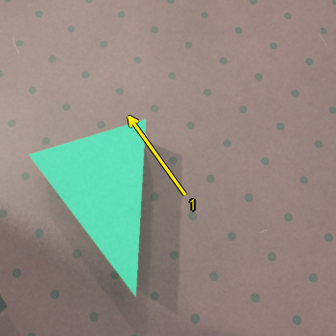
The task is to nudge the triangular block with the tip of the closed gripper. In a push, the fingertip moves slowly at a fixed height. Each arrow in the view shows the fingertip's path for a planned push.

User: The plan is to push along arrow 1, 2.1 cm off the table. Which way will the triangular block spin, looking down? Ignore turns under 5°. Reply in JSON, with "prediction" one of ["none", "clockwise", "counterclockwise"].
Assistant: {"prediction": "counterclockwise"}
